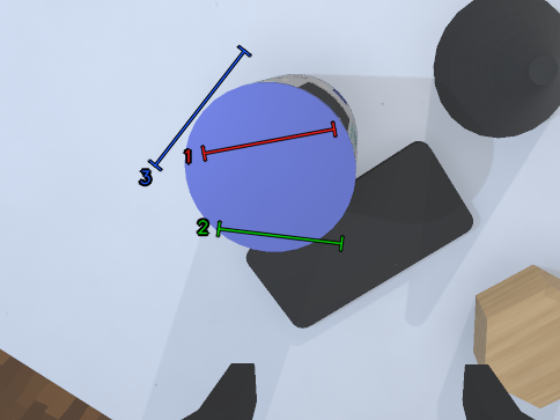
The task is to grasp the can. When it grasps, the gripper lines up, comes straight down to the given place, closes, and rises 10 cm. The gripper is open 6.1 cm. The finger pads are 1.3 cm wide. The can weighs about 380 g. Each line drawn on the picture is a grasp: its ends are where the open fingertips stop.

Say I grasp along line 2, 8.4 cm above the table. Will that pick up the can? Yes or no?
No
